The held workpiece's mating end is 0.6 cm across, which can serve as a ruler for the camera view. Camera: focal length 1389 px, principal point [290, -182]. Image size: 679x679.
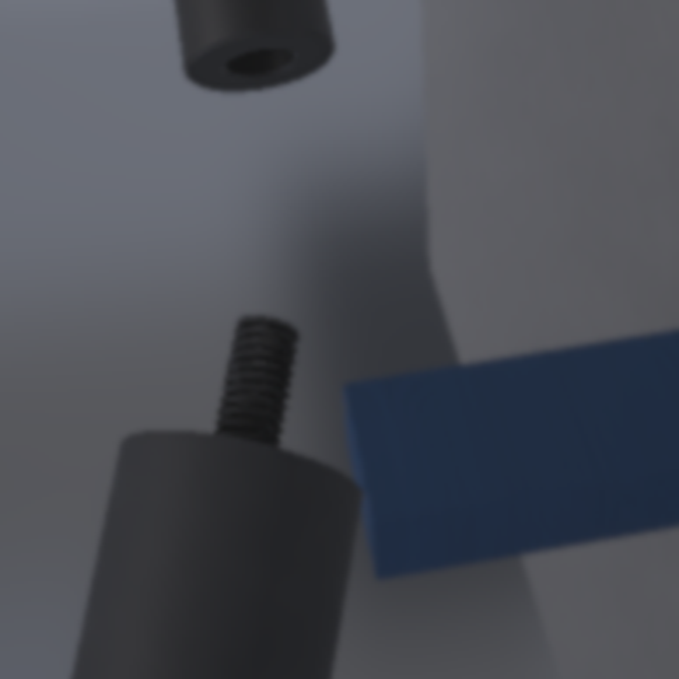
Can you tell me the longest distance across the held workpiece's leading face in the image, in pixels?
66
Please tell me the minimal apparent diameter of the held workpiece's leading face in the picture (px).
22
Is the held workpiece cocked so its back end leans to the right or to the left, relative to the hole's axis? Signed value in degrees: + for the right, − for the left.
-19
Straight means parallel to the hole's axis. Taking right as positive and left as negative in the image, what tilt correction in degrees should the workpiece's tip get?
-19°
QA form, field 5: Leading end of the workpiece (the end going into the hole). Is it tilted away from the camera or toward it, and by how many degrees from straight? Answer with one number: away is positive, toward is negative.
8°
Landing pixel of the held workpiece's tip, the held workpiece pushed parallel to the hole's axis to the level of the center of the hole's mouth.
[230, 72]
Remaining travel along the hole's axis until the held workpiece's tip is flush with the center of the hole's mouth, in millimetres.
24.1 mm
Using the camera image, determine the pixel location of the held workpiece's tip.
[268, 326]
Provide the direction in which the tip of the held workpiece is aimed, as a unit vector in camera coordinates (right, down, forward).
[0.18, -0.77, 0.62]
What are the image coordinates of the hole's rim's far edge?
[262, 76]
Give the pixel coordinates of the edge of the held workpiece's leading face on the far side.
[268, 337]
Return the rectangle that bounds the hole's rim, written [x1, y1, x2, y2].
[226, 49, 294, 77]
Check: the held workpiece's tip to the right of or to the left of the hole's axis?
left
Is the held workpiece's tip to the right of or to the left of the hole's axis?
left
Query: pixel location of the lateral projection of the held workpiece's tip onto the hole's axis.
[302, 318]
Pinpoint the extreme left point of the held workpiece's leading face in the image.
[236, 321]
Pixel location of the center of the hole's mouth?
[260, 64]
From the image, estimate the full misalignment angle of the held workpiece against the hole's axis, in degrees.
21
